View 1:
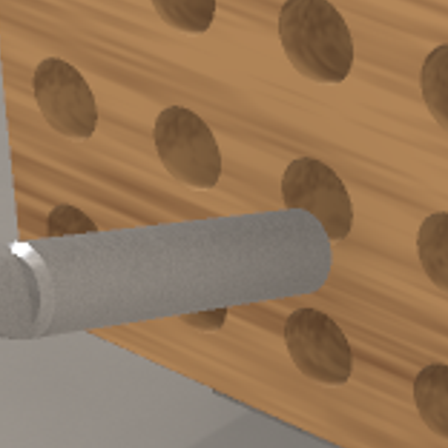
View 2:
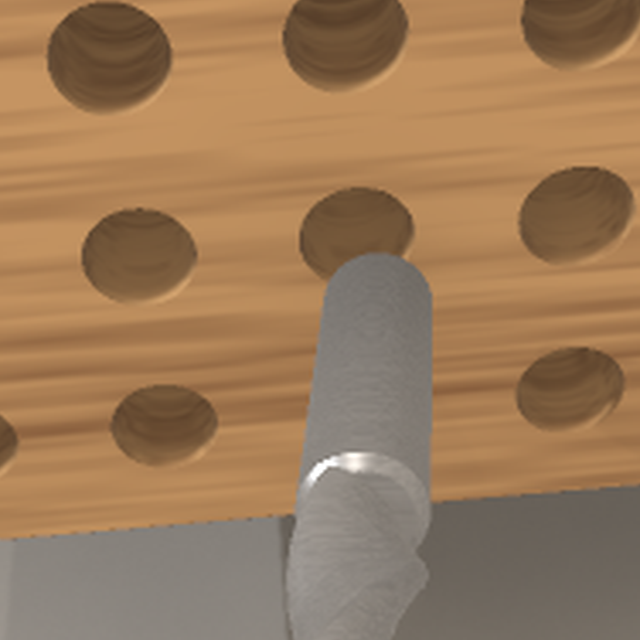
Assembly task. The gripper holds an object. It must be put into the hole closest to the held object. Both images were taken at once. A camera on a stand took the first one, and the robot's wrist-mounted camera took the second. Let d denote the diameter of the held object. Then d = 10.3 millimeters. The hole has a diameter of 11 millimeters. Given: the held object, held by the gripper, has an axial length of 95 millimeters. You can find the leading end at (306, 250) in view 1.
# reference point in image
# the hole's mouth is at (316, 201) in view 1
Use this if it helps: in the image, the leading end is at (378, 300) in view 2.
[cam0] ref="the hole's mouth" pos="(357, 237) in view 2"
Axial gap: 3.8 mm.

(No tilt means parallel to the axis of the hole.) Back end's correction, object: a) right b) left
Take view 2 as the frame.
a
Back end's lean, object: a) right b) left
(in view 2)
b
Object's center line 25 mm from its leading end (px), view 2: (369, 416)
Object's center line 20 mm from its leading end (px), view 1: (179, 268)
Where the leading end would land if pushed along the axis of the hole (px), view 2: (375, 277)
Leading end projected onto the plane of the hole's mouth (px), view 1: (326, 239)
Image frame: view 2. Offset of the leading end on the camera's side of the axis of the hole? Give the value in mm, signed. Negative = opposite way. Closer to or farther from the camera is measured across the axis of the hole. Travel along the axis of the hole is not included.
-5
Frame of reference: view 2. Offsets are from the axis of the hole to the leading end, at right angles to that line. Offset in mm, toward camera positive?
-5 mm
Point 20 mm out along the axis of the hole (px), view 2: (374, 367)
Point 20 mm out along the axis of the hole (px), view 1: (202, 259)
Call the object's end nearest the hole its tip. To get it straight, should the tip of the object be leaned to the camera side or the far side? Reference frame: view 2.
Lean it 14° to the camera side.
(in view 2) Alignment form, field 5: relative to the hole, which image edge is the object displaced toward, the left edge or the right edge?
Right edge
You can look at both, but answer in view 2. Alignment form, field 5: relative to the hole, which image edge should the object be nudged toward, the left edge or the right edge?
Left edge
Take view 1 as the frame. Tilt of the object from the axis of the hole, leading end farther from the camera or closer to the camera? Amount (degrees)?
4 degrees farther
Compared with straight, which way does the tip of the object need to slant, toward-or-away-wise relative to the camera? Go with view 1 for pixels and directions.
Toward the camera
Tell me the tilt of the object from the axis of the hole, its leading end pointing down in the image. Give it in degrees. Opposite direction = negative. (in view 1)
14
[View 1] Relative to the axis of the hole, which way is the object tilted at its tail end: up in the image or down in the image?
Up
